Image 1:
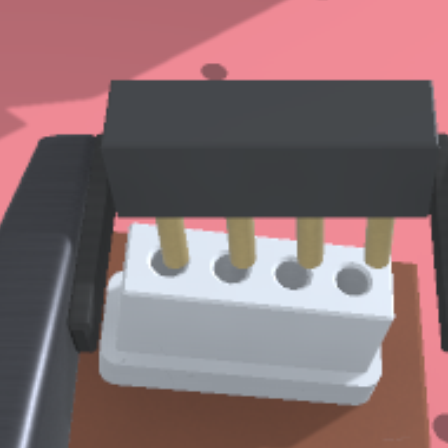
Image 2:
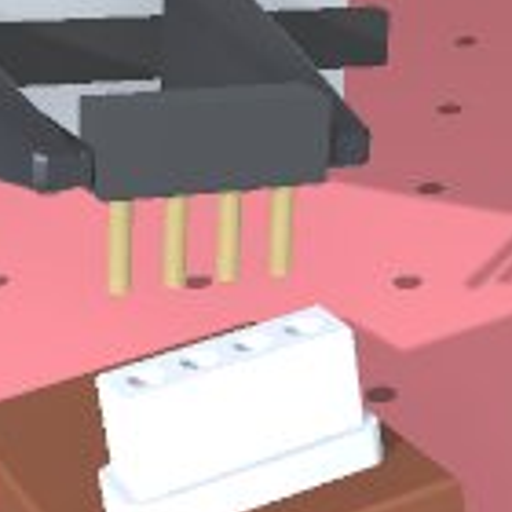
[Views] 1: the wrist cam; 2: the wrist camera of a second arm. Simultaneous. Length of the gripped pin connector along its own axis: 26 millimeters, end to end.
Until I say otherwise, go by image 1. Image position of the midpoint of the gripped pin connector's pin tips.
(276, 257)
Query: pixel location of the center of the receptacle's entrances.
(261, 270)
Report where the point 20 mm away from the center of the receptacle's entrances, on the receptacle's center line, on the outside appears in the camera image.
(289, 176)
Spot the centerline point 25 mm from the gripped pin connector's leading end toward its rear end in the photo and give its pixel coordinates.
(271, 120)
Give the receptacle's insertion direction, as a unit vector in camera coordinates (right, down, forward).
[-0.19, 0.60, 0.78]
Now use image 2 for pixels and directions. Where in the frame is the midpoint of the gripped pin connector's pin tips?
(200, 281)
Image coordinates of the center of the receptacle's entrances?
(225, 351)
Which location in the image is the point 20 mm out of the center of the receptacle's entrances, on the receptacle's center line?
(204, 218)
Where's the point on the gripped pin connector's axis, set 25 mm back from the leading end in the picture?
(206, 106)
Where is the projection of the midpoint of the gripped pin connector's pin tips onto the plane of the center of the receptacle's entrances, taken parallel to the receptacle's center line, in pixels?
(210, 342)
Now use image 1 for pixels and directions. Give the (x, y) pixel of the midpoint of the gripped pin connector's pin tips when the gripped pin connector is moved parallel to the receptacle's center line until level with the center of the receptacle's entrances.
(264, 298)
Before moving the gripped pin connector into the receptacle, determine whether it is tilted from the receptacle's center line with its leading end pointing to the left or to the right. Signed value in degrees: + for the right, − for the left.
+11
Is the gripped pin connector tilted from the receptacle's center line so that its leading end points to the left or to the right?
Right
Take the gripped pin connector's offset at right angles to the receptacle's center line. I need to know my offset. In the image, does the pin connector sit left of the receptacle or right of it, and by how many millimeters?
Right of it, 1.3 mm
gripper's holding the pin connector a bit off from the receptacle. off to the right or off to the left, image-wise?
to the right
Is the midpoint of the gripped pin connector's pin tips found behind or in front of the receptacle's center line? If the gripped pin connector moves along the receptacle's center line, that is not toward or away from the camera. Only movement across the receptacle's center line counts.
In front
